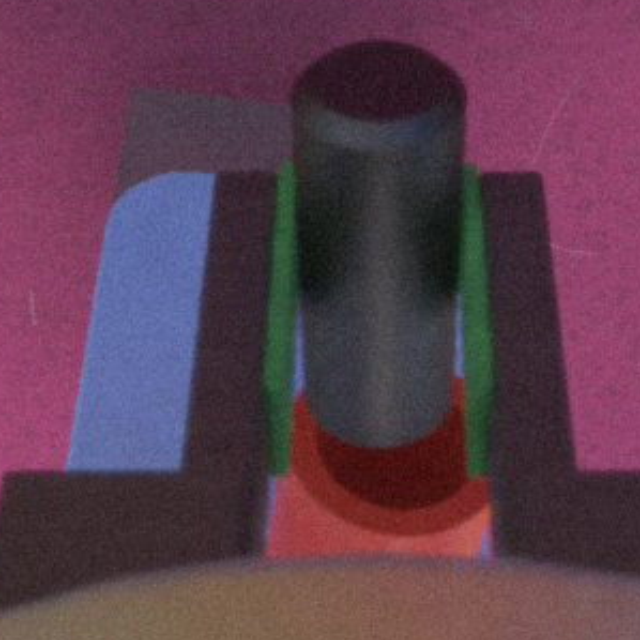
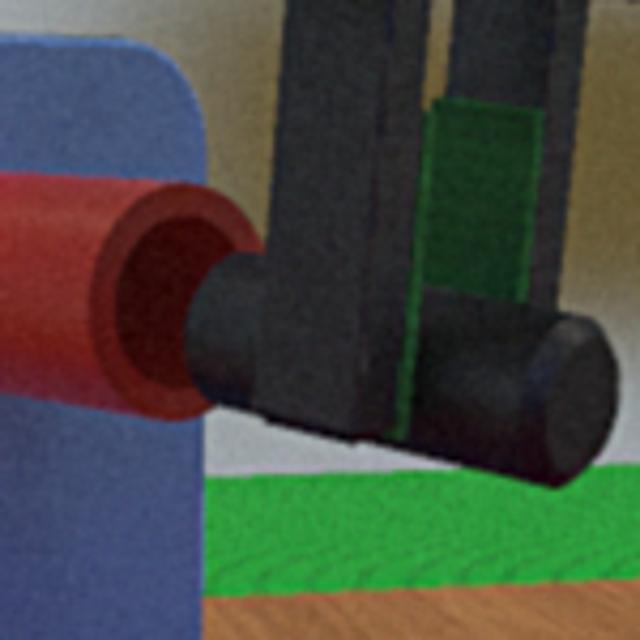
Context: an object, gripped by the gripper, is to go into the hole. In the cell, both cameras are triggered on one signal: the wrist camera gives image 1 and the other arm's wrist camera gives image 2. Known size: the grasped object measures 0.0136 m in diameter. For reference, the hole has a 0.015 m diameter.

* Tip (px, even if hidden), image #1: (378, 401)
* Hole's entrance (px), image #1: (396, 441)
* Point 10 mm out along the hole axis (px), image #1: (413, 374)
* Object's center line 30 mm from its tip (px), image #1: (378, 141)
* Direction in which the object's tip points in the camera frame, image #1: [0.00, 0.73, 0.68]
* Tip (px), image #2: (225, 327)
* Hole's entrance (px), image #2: (182, 302)
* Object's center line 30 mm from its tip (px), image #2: (518, 392)
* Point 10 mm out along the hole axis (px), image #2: (261, 311)
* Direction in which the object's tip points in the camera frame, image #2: [-0.77, -0.18, 0.61]
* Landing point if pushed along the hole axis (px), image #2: (201, 324)
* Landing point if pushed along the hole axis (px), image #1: (374, 421)
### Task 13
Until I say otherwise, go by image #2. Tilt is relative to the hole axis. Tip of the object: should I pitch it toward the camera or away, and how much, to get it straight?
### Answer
Away, 9°
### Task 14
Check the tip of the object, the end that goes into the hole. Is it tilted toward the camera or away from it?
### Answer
Toward the camera
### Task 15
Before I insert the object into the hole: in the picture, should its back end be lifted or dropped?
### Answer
Lifted
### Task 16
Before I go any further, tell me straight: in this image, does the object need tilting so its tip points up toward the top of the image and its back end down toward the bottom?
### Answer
No
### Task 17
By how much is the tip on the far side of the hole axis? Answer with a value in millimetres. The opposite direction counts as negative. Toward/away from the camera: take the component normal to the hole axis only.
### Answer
2.4
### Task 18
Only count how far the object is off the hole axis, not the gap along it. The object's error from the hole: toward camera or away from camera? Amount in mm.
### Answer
Away from camera, 2.4 mm.
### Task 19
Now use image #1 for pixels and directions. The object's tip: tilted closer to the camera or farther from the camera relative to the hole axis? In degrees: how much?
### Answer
Closer, 4°
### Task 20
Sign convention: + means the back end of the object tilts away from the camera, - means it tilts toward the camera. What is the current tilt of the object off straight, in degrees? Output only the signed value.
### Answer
+4
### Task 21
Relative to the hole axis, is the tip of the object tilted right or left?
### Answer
Right
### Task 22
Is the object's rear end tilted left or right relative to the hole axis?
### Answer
Left
